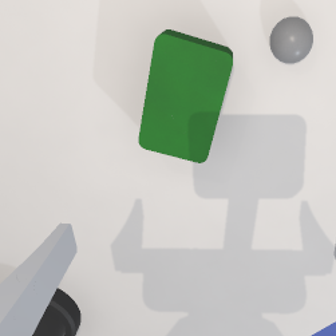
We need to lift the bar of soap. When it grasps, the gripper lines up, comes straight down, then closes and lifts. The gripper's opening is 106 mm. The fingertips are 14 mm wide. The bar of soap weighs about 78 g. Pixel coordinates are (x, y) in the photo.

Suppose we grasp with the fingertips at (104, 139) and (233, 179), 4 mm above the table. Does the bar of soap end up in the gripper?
No
